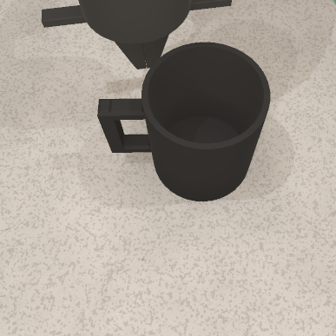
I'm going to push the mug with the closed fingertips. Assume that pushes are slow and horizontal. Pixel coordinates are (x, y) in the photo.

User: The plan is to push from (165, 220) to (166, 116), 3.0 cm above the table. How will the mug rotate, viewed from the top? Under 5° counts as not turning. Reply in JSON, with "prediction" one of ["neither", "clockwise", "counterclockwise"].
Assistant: {"prediction": "clockwise"}
